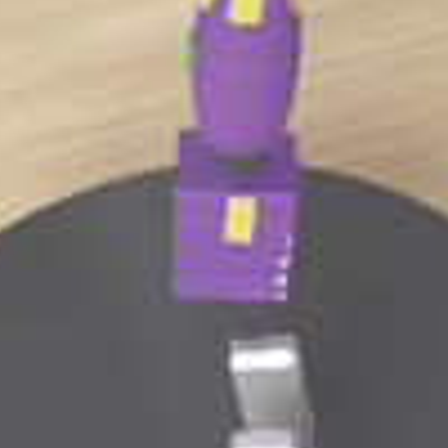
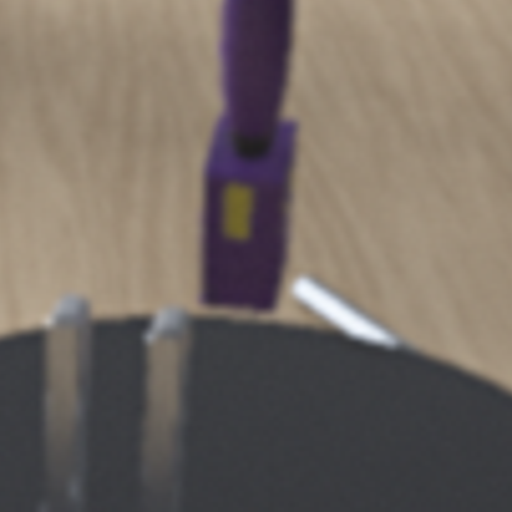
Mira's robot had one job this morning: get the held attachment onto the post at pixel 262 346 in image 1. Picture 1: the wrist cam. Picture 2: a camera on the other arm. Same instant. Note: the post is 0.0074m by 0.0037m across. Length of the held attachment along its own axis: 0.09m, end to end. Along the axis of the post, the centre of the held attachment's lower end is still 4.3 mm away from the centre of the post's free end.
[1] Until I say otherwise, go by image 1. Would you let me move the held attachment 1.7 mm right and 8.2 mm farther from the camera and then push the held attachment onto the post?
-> Not yet. That move goes the wrong way. Swing the held attachment's back end 11° left and 2° farther from the camera, pivoting on its leading end. Shift the held attachment 1.7 mm right and 8.2 mm closer to the camera. Then guide it straight on.
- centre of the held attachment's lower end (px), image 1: (229, 268)
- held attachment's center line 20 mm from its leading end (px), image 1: (239, 142)
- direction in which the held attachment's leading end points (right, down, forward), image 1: [-0.02, 0.74, 0.67]
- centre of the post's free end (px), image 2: (171, 317)
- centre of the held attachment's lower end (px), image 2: (244, 280)
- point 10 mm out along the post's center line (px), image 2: (176, 236)
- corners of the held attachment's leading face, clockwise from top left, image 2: (214, 244), (289, 253), (276, 317), (197, 308)
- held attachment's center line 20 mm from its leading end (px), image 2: (252, 126)
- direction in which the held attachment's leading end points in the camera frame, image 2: [-0.02, 0.70, 0.71]
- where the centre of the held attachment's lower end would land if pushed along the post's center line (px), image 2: (241, 314)
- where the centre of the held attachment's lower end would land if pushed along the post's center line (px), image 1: (235, 292)
